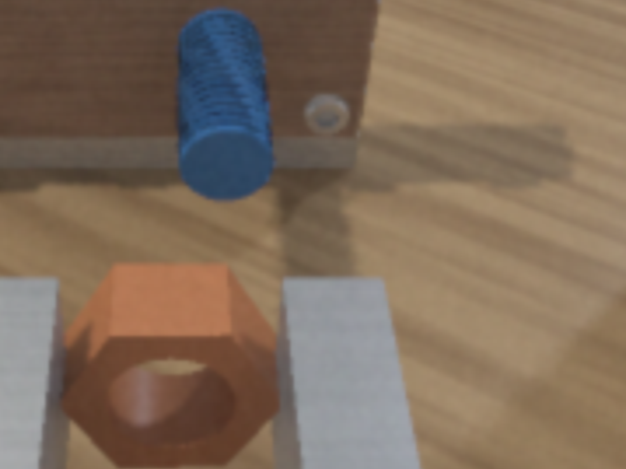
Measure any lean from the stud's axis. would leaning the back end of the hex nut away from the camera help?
yes

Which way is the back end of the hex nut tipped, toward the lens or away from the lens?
Toward the lens

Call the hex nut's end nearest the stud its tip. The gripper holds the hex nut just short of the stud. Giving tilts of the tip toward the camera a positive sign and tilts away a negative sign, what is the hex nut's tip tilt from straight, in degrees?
-3.8°

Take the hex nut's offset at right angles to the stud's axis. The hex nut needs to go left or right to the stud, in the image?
Right

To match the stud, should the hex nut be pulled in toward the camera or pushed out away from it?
Pulled in

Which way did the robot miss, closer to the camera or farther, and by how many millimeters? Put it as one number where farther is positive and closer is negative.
+1.0 mm

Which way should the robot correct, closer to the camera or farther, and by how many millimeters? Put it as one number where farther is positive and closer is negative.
-1.0 mm
